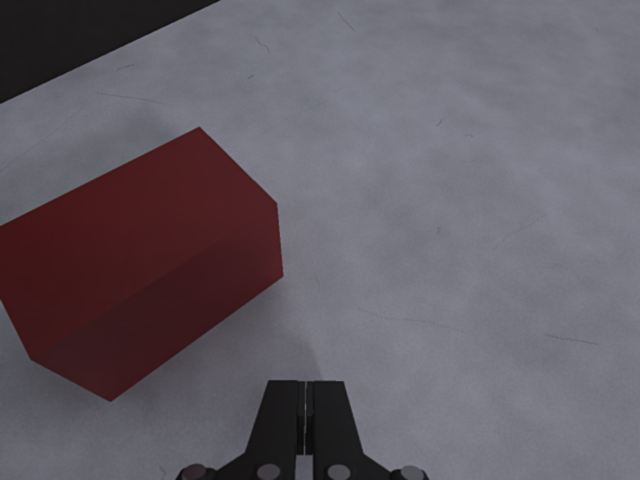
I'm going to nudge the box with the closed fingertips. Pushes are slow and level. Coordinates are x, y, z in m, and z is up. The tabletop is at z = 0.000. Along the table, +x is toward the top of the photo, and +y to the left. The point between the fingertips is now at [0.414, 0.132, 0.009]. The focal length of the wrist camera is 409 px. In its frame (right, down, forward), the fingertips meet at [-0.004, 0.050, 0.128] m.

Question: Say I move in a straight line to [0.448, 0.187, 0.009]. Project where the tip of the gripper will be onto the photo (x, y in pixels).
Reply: [152, 295]

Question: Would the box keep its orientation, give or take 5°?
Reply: No
